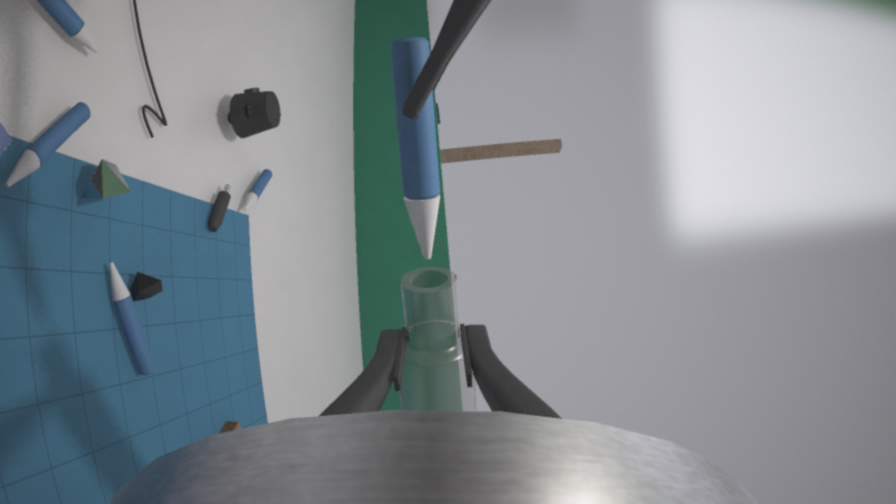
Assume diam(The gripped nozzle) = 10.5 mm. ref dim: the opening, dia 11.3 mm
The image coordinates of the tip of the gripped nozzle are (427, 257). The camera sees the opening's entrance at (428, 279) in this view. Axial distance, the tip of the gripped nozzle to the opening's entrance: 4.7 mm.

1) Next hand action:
Tilt the gripped nozzle's rear end 3.8 deg closer to the camera, pivoting on its tip. Move the gripped nozzle 4.7 mm closer to the camera. Then slide it straight in.
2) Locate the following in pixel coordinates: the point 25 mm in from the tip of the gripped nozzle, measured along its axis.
(420, 176)
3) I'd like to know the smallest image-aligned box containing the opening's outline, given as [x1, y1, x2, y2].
[409, 270, 447, 288]
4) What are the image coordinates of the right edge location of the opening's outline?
(447, 277)
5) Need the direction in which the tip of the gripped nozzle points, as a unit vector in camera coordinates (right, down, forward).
[0.07, 0.94, 0.35]
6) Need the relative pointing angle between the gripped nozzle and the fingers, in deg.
31.5
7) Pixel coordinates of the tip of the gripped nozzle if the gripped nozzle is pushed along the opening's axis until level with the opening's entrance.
(428, 272)
